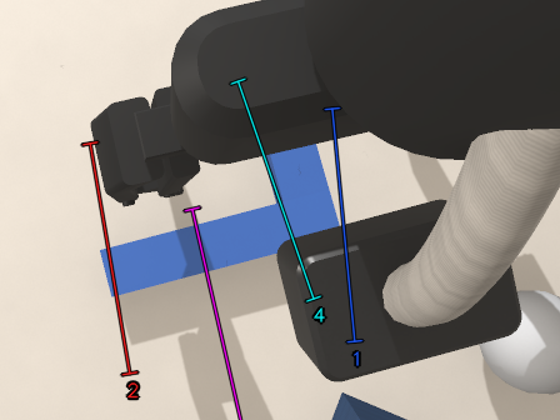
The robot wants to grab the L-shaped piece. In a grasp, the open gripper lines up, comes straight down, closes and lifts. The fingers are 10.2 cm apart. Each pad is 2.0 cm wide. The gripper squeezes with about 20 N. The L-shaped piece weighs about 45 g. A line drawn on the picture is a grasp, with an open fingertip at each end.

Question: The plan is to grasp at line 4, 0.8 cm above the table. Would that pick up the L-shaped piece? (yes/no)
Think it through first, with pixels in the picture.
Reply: Open fingertips: (238, 81) and (313, 298)
Way in: clear.
The fingers overlap it by 0.9 cm from their tips.
Width at the pads: 6.4 cm
Once gripped, the pads press on it head-on.
Weight: about 45 g
Center of mass: (240, 215), 2.2 cm horizontally from the middle of where it's gripped
The pads can hold that.
Answer: yes
